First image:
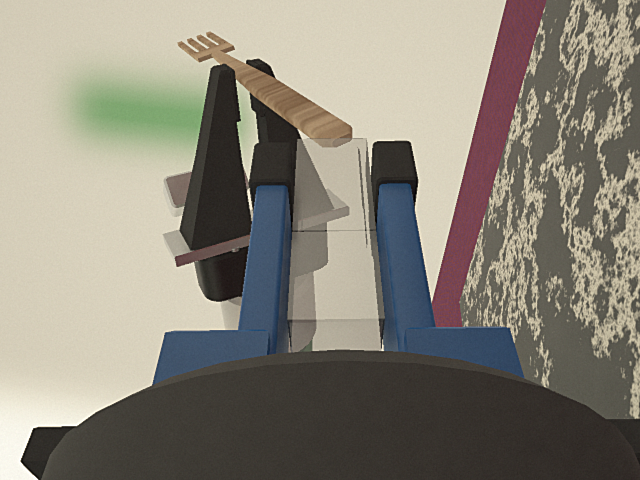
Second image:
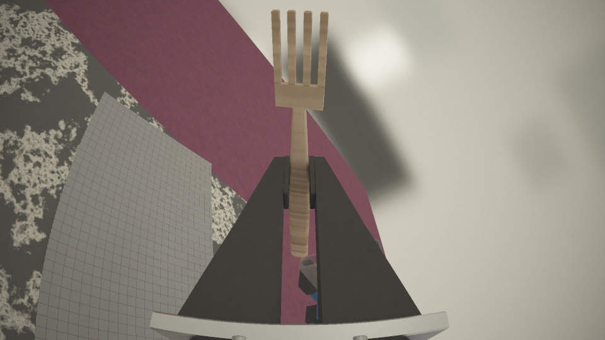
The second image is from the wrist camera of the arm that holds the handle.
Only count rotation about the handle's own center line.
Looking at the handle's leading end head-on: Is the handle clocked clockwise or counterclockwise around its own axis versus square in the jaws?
Counterclockwise

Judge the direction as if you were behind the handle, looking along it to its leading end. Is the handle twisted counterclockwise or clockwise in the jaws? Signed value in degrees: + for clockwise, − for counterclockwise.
+10

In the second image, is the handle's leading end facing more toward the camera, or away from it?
Away

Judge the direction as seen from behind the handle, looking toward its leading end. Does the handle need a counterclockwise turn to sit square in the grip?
Yes

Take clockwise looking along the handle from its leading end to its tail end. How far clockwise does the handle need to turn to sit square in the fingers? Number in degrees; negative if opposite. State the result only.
+10
